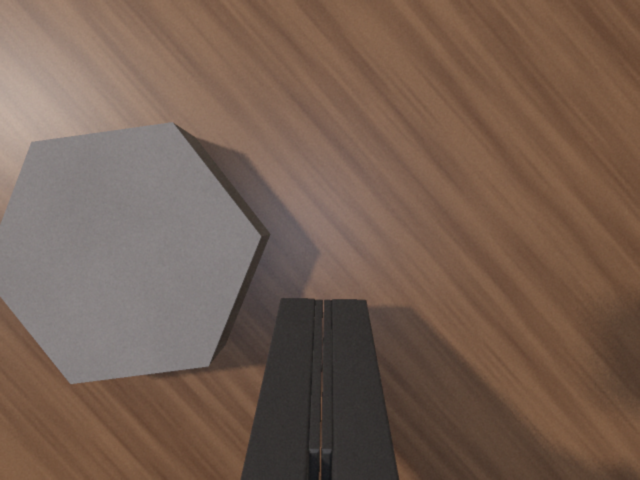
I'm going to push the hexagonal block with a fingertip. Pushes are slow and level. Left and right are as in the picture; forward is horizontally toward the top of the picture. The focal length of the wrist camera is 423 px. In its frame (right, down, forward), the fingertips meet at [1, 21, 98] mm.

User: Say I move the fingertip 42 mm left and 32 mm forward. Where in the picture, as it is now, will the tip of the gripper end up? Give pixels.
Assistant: [139, 191]

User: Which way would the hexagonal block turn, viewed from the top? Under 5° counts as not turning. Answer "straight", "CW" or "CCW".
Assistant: CCW
